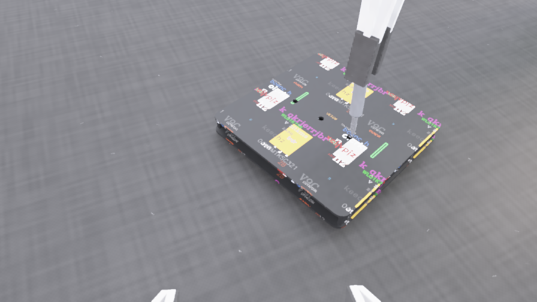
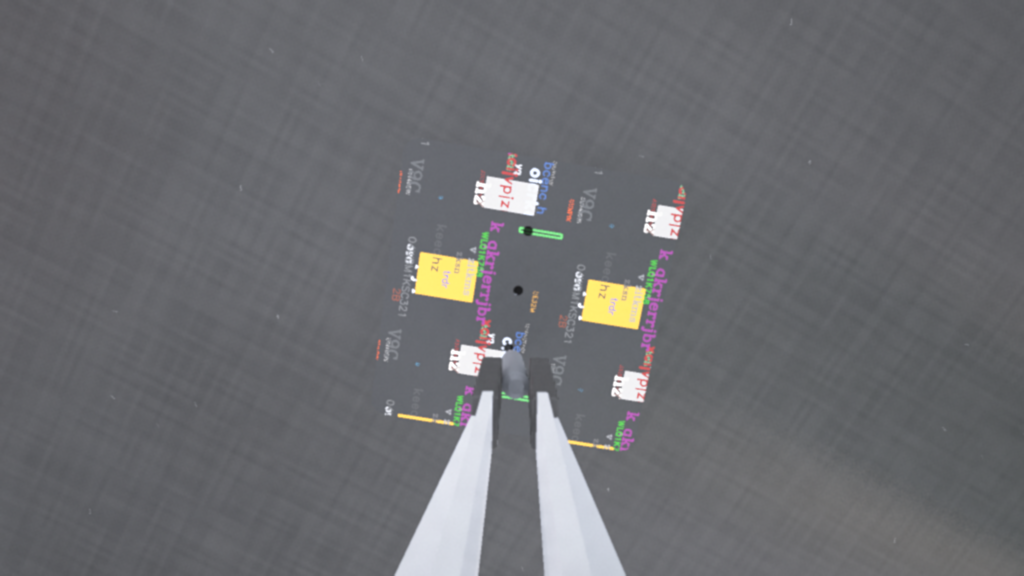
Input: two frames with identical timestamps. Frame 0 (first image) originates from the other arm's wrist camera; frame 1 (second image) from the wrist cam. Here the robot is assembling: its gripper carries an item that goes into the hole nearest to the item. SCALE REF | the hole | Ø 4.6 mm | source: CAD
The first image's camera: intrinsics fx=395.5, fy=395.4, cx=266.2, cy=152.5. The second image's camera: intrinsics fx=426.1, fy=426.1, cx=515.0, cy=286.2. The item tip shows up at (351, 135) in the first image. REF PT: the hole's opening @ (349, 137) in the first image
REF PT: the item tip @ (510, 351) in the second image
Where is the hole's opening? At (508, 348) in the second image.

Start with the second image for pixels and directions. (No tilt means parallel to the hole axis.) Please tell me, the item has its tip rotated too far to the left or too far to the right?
Too far to the left.
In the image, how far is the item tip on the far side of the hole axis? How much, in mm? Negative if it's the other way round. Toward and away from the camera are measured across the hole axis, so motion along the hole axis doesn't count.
1.2
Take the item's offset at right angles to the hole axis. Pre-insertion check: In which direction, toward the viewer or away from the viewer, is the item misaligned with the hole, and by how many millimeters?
Away from the viewer, 1.2 mm
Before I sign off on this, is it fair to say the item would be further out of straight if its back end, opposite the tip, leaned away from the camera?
No
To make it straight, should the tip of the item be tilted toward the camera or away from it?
The tip should be tilted 6° toward the camera.
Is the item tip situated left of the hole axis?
no
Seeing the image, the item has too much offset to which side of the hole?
The right
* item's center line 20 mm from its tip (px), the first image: (355, 113)
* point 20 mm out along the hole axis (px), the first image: (354, 117)
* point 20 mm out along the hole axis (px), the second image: (507, 360)
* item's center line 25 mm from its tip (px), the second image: (512, 362)
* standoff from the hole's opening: 1.9 mm
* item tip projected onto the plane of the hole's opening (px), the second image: (510, 350)
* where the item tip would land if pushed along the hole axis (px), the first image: (351, 137)
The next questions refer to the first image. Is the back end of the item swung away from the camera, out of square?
Yes
